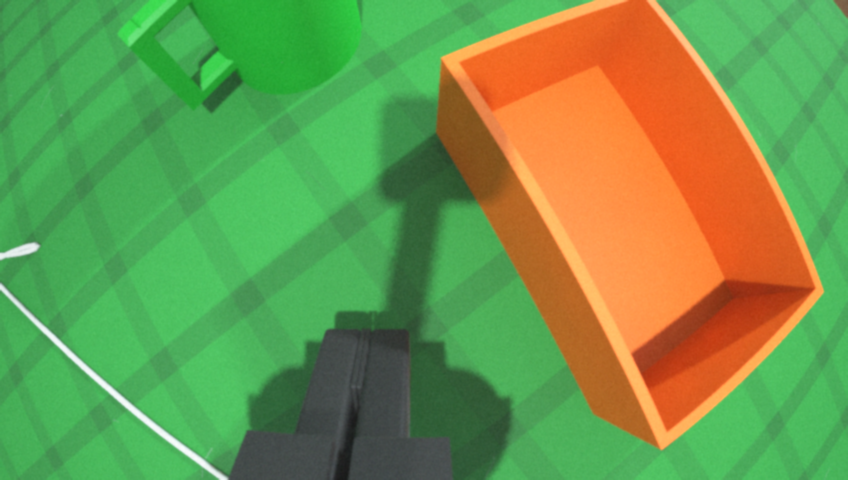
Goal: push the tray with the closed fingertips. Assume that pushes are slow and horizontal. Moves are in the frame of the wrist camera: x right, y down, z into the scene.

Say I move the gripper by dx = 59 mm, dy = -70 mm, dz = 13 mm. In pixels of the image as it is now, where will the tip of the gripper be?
(521, 169)

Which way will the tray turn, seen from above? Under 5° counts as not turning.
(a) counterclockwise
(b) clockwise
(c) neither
b
